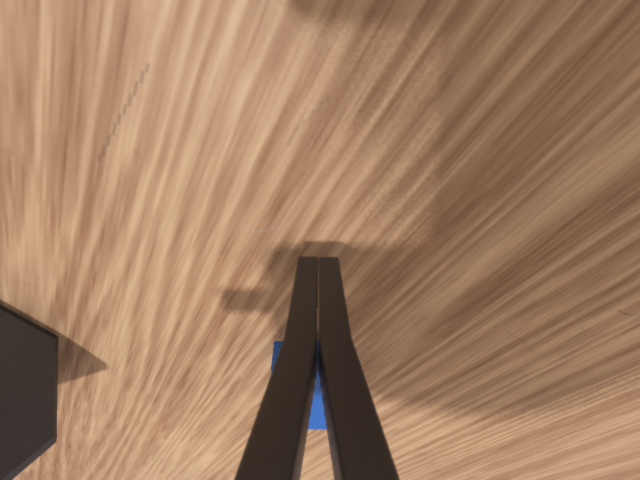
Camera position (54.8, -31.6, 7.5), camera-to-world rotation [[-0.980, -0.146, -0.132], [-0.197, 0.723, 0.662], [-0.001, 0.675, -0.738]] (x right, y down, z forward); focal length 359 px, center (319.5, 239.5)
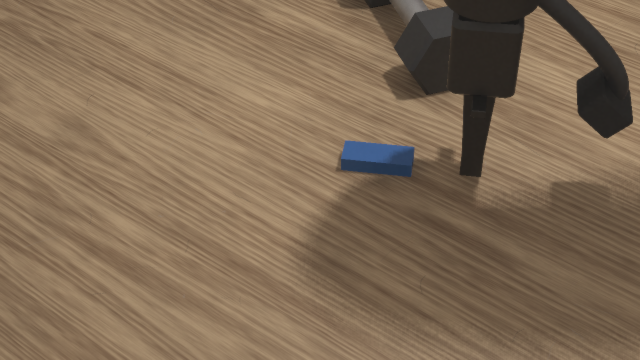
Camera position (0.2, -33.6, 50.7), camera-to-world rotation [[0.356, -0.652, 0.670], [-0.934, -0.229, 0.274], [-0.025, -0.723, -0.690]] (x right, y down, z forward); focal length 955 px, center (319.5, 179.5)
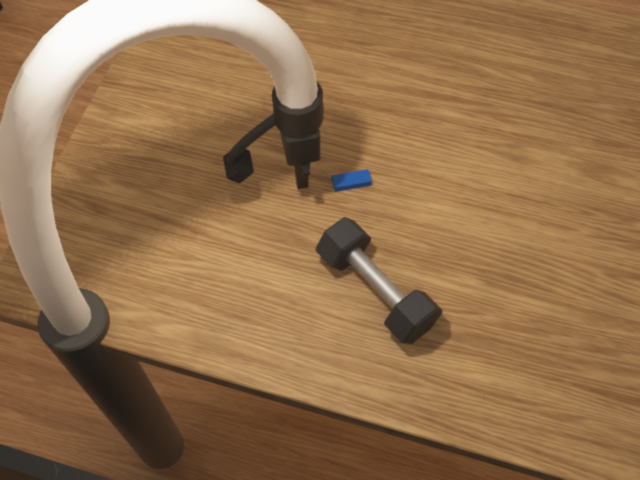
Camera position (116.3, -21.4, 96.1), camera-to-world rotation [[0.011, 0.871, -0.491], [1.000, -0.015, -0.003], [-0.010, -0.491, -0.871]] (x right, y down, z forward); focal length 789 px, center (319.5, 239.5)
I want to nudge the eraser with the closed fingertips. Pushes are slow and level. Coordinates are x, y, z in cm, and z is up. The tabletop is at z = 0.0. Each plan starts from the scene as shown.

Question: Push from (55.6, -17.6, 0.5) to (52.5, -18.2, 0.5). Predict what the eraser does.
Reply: It slides, and turns clockwise by about 30° (seen from above).

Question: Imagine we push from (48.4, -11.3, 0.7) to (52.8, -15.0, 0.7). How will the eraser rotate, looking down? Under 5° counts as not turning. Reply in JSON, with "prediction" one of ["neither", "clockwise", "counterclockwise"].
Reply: {"prediction": "clockwise"}

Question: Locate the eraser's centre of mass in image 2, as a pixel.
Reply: (377, 158)

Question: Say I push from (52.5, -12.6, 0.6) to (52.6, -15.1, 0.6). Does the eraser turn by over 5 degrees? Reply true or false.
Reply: false
